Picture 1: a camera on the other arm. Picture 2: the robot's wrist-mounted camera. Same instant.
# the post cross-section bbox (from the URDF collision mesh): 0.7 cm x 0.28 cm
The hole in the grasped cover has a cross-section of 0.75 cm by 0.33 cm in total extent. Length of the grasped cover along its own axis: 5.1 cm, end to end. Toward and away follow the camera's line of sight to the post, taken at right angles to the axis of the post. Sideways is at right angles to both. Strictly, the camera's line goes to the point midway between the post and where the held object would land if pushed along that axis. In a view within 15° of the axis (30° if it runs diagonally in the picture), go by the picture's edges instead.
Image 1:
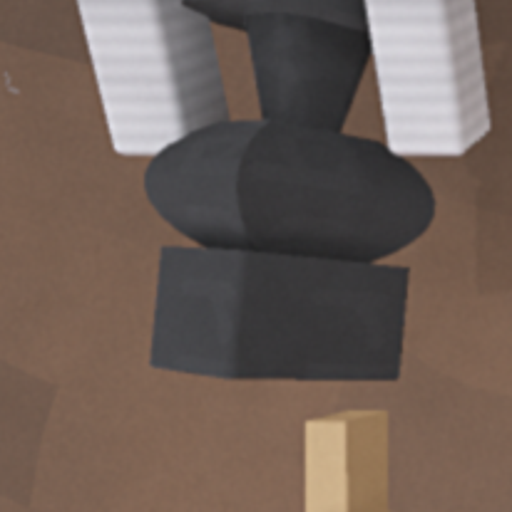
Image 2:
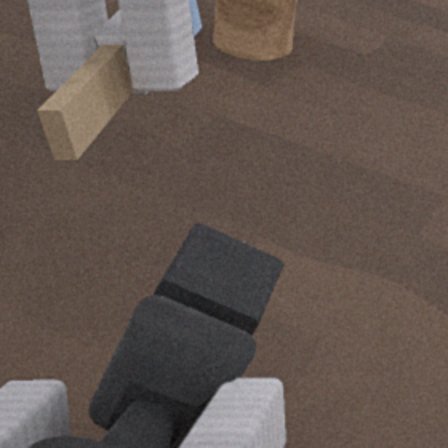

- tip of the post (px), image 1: (348, 415)
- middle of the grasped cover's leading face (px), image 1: (278, 374)
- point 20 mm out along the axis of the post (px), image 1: (345, 135)
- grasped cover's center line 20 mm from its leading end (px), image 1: (299, 153)
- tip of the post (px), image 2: (57, 135)
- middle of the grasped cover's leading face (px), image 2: (220, 278)
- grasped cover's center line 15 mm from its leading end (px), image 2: (175, 368)
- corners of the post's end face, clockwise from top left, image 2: (37, 110), (60, 110), (77, 159), (54, 159)
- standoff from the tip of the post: 1.1 mm
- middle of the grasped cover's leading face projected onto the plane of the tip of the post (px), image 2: (223, 273)
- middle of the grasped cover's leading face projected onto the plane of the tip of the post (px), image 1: (279, 386)
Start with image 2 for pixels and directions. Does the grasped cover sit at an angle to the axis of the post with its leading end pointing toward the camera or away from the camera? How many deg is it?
5 deg toward
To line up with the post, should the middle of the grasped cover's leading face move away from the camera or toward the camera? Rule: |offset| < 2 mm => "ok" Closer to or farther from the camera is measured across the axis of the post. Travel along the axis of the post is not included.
toward
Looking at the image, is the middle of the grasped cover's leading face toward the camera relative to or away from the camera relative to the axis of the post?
away
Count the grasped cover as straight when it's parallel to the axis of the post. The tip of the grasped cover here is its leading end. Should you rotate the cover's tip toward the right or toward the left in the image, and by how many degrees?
Toward the left, 2°
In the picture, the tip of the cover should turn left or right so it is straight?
left
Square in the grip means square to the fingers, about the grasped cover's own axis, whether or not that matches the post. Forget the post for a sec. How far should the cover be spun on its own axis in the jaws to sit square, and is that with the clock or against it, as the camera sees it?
31 degrees against the clock
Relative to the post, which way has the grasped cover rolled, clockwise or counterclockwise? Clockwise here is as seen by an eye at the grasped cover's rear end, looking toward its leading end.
clockwise
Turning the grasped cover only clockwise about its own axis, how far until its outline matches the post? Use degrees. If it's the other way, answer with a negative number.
-31
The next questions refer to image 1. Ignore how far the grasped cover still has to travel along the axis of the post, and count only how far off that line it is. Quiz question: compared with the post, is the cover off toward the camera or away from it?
Away from it
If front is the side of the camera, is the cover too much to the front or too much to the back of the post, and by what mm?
Too much to the back, 26.5 mm.
